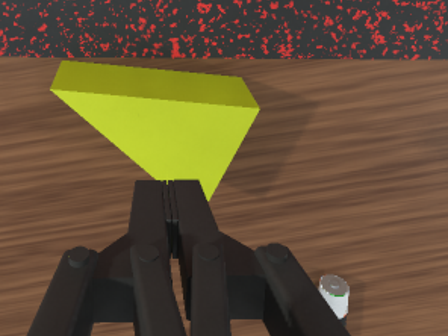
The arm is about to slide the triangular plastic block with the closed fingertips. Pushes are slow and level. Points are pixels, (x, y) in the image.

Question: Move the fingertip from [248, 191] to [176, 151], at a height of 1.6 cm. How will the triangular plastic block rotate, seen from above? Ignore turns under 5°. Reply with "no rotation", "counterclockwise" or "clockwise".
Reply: clockwise
